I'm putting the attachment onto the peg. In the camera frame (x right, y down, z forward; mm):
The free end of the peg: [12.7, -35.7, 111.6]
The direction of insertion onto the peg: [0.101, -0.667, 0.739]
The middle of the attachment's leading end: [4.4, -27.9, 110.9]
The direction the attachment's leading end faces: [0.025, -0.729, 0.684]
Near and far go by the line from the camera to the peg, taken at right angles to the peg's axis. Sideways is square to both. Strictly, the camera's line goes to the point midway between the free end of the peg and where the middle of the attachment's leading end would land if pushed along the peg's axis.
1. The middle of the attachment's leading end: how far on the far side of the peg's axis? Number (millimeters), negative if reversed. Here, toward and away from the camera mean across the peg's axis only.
6
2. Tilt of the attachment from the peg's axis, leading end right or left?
left
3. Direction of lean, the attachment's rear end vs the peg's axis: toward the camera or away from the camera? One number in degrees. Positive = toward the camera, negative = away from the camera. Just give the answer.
-5
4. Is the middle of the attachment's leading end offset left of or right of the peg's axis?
left
